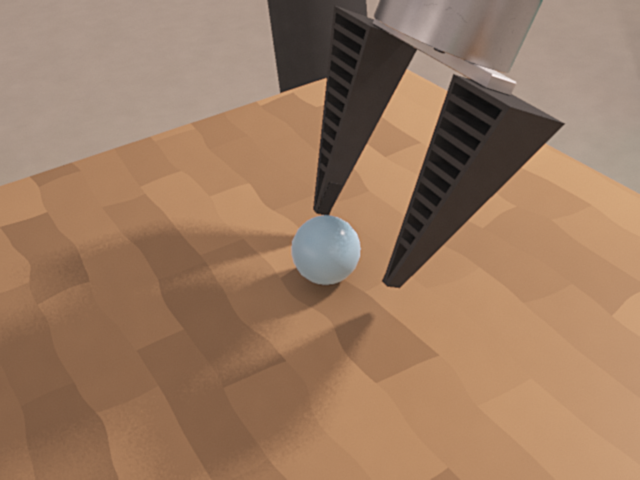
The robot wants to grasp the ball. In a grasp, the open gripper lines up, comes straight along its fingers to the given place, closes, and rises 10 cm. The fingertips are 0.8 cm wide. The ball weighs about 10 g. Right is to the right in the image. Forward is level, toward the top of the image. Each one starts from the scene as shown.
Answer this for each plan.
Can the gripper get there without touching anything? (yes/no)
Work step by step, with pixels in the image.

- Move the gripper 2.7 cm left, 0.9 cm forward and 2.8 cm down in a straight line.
Path of the gripper's tip: (353, 246) to (304, 284)
Height above the table: 1.2 cm to -1.5 cm
After 1.6 cm, a finger hits the table at (374, 301).
Answer: no

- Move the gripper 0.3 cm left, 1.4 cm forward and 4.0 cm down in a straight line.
Path of the gripper's tip: (353, 246) to (353, 292)
Height above the table: 1.2 cm to -2.8 cm
After 1.2 cm, a finger hits the table at (396, 299).
Answer: no

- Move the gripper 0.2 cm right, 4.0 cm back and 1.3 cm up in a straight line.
Path of the gripper's tip: (353, 246) to (360, 276)
Height above the table: 1.2 cm to 2.5 cm
After 2.0 cm, a finger hits the ball at (318, 224).
Answer: no
